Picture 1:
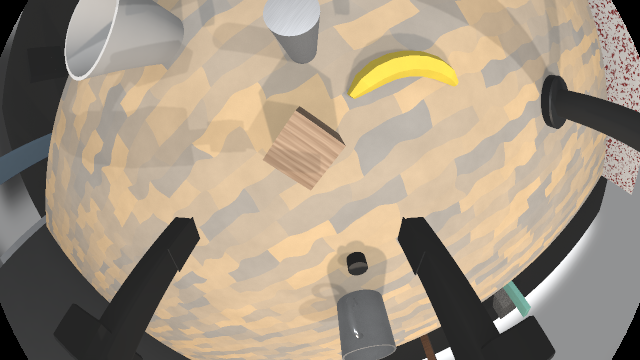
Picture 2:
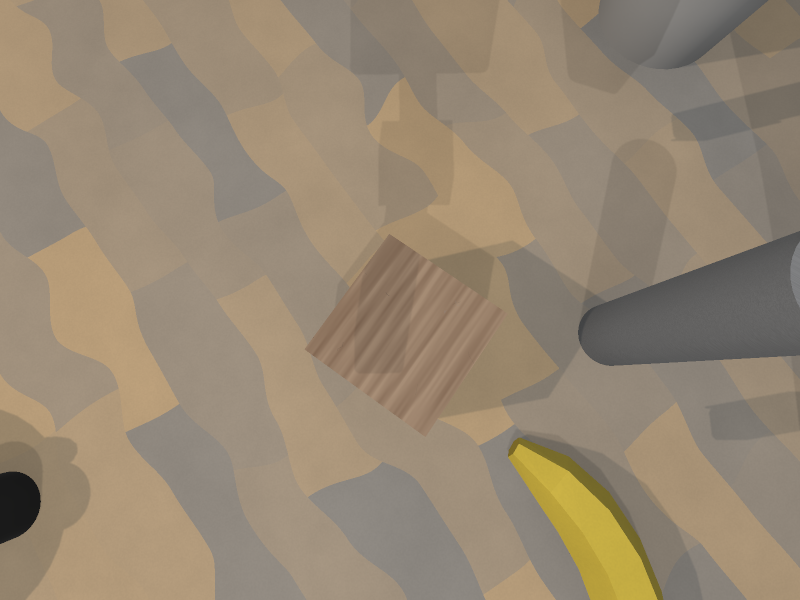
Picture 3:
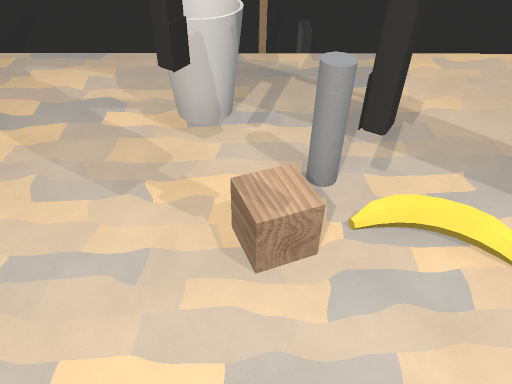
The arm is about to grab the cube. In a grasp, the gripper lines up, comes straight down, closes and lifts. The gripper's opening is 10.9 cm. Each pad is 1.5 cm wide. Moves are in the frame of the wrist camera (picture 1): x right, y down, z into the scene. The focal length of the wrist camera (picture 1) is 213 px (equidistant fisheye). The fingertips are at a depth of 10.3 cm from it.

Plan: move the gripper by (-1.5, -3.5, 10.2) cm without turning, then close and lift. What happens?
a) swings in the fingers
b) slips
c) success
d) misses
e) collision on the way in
b

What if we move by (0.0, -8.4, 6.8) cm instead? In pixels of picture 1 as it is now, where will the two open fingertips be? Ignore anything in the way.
(242, 112) and (368, 110)

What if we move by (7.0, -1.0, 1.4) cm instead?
(325, 209) and (480, 201)

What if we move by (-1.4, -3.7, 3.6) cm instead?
(206, 165) and (362, 162)

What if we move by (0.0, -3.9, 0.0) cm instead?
(195, 155) and (400, 152)

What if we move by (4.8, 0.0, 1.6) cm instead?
(286, 226) and (455, 218)

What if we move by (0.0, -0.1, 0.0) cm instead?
(196, 226) and (399, 226)

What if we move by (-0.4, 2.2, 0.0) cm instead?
(195, 264) and (389, 267)

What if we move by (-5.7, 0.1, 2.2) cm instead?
(153, 216) and (295, 223)
